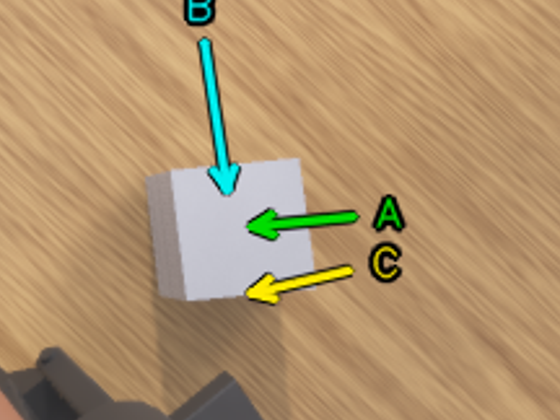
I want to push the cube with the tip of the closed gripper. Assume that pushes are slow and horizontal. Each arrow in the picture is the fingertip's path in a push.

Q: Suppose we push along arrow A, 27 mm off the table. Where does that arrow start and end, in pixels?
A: From [353, 216] to [252, 226]

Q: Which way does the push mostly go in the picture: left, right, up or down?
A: left

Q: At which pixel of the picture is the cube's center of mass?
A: [226, 229]

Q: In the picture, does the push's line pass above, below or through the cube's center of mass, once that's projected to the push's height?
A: Through it

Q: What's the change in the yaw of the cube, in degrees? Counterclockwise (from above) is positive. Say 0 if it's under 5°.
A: 0
